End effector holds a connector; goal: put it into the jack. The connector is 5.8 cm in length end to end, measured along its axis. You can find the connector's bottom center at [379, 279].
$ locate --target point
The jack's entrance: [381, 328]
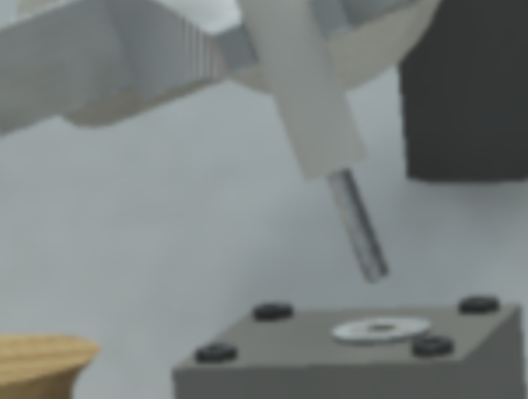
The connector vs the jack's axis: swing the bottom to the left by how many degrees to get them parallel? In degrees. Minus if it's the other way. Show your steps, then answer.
Bottom at [379, 279]
30 mm back along its center line: [307, 92]
If it were straight, that would be at [363, 79]
The difference has a component of 56.6 px to the left
At about 6.71 px/mm, that's 56.6 / 6.71 = 8.4 mm
Its rear end leans asin(8.4 / 30) = 16° that way, so its bottom points to the right
Final answer: +16

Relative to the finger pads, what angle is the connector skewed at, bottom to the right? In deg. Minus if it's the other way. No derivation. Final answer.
0

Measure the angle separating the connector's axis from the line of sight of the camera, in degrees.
81

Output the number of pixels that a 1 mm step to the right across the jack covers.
6.6

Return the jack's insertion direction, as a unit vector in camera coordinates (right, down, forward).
[0.08, 0.95, 0.32]

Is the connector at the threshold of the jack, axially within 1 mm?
No

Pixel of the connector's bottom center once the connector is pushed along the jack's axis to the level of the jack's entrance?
[383, 328]

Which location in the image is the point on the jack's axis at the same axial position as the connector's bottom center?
[377, 279]
